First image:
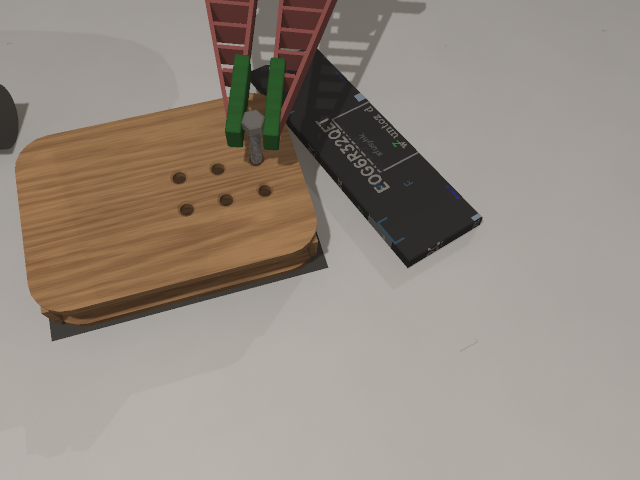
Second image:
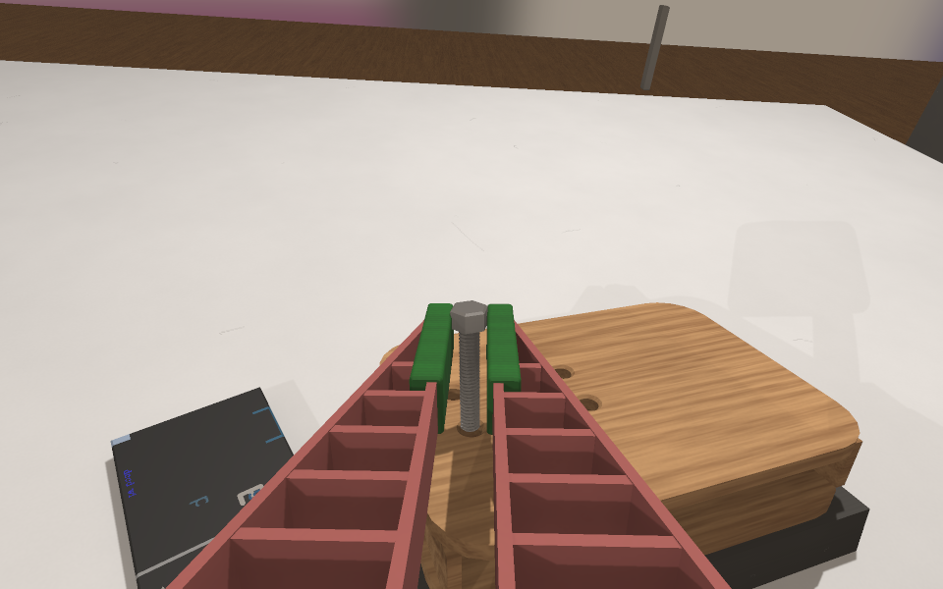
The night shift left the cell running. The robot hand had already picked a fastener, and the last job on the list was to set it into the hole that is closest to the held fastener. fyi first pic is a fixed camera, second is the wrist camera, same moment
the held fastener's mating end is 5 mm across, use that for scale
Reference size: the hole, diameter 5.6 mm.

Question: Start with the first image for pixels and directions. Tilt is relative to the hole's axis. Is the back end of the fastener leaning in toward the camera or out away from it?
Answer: toward
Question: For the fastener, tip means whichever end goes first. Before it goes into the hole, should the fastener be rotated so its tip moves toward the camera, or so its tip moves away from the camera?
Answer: It should be rotated so its tip moves toward the camera.
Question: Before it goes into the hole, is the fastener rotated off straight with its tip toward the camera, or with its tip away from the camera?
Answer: It's rotated with its tip away from the camera.
